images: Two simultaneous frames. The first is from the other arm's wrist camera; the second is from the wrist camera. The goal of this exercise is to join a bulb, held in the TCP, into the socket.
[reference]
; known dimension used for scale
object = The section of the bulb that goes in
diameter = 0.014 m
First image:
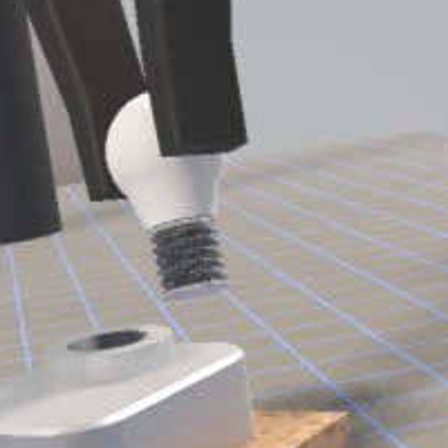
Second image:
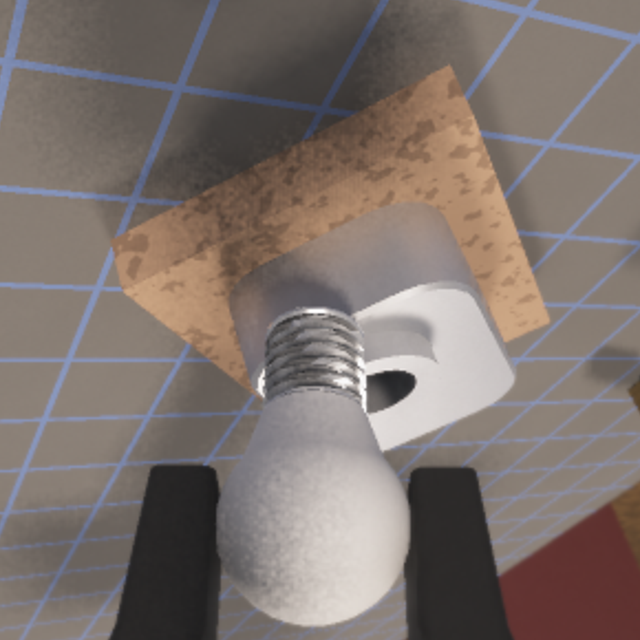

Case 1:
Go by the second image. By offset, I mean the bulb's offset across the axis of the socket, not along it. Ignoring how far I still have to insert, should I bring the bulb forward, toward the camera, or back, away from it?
I should bring it back.
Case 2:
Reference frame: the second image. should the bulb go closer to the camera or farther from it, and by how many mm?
farther from the camera, 29 mm
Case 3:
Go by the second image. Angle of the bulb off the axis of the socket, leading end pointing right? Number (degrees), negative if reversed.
15
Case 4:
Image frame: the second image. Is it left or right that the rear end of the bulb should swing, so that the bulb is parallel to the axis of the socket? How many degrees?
right, 15 degrees
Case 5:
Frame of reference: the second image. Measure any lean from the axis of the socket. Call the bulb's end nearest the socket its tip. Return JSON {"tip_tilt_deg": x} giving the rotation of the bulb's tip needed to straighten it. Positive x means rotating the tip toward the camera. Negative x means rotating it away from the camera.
{"tip_tilt_deg": 10}
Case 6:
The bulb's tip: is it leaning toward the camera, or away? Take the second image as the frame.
away
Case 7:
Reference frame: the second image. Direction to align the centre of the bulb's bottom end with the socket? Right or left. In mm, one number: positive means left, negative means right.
-6
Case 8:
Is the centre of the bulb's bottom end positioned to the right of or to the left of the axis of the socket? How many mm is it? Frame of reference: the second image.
left, 6 mm
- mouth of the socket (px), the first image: (108, 340)
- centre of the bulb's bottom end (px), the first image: (195, 293)
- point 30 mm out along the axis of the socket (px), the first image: (81, 176)
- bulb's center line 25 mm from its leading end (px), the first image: (170, 171)
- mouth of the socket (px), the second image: (374, 394)
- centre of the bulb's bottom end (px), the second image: (314, 335)
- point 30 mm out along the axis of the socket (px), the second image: (432, 560)
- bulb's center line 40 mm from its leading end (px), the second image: (312, 609)
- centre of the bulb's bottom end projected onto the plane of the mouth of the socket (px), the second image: (310, 323)
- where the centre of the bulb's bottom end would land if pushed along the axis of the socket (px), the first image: (197, 303)
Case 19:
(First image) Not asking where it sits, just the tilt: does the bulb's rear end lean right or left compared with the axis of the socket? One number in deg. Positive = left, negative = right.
3
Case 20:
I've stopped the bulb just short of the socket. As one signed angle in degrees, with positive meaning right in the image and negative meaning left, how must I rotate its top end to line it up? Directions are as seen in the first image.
3°
